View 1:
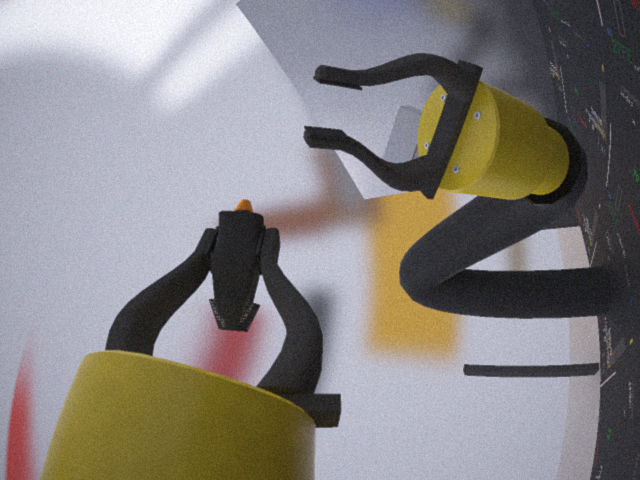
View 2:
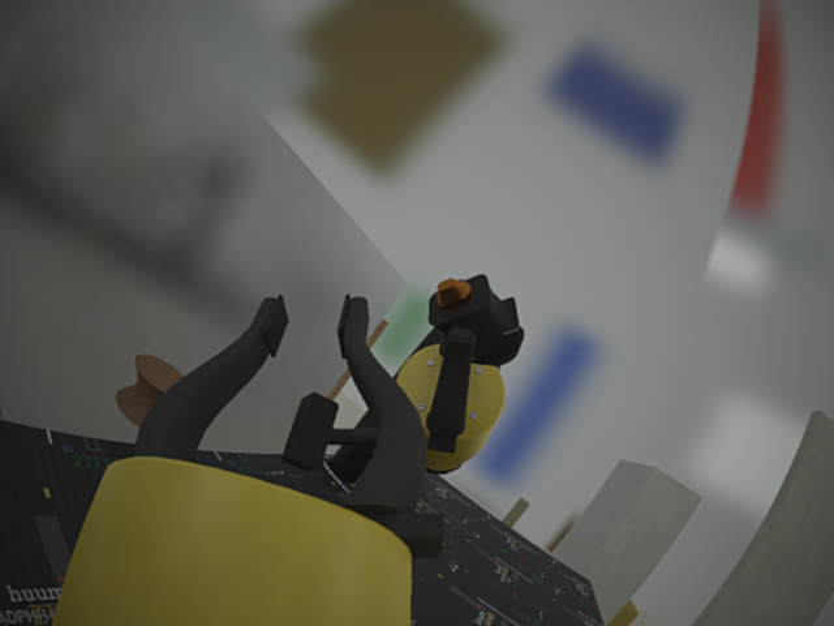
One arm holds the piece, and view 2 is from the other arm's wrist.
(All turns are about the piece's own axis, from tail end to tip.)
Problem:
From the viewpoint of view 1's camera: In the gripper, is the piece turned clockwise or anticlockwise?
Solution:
Clockwise

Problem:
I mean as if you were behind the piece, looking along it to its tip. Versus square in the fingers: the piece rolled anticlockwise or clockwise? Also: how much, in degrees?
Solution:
Clockwise, 9°

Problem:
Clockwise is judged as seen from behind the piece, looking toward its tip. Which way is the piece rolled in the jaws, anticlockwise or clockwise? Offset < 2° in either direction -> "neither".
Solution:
Clockwise

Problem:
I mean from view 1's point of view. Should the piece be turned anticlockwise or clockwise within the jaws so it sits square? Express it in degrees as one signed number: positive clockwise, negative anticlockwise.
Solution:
-9
